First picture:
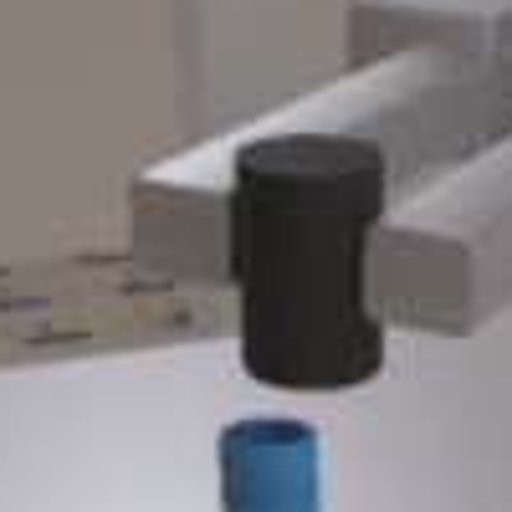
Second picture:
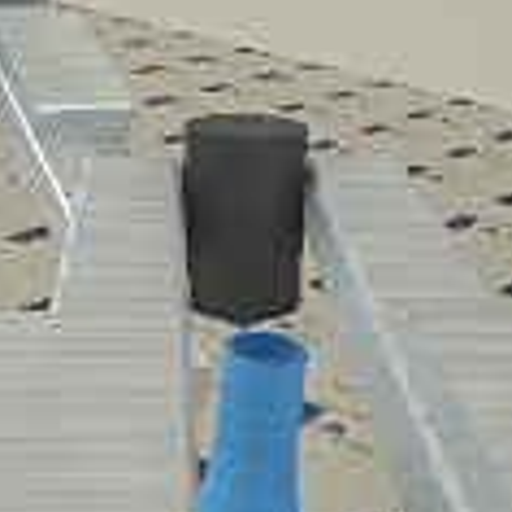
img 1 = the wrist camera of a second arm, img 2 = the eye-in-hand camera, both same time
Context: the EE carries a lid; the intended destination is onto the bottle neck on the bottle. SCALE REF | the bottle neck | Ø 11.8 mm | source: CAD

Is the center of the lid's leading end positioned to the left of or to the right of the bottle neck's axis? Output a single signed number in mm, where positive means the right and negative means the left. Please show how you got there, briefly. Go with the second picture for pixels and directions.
Lower end at (240, 302), bottle neck at (266, 346)
Gap along the axis ≈ 7.6 mm
Pushed straight on, it lands at (234, 354)
Its miss has a component of 30.6 px to the left
Scale that way ≈ 7.24 px/mm
Offset = 30.6 / 7.24 = 4.2 mm
=> -4.2
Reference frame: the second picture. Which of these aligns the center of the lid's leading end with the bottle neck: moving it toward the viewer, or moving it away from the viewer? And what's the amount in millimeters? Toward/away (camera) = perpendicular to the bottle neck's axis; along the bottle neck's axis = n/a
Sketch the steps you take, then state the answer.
The second picture: lower end at (240, 302), bottle neck at (266, 346)
The first picture: lower end at (312, 365), bottle neck at (266, 432)
Let g be the gap along the axis, d the offset away from the second picture's camera, and s the offset to the right in the second picture
s ≈ -4.2 mm
In the second picture it looks 5.4 mm out along the axis: 0.92 g + 0.4 d = 5.4
In the first picture it looks 7.5 mm out along the axis: 0.95 g - 0.26 d + 0.19 s = 7.5
Solving: g = 7.6 mm, d = -4.0 mm
=> 4.0 mm away
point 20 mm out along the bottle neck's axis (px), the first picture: (258, 262)
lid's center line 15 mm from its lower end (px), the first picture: (310, 239)
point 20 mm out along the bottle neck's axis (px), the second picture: (281, 210)
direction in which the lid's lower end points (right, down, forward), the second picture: [-0.02, 0.98, 0.19]
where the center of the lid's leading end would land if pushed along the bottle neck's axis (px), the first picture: (315, 428)
